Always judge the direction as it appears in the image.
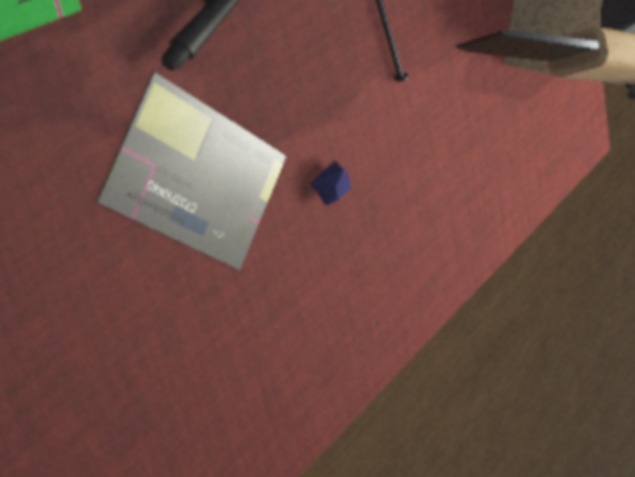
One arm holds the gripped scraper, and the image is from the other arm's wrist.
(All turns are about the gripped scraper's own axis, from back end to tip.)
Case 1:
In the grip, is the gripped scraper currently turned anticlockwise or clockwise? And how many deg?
anticlockwise, 4°
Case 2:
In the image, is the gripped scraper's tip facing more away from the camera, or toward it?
toward
